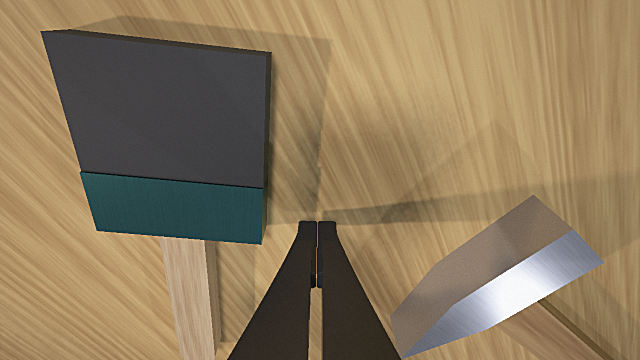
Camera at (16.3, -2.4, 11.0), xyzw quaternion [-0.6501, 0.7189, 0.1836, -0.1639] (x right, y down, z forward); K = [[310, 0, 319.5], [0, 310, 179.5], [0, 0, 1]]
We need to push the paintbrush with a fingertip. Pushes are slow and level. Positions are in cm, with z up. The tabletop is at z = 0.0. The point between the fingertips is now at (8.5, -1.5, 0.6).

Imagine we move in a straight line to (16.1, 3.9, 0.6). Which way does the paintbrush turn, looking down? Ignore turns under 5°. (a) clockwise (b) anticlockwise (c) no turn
b
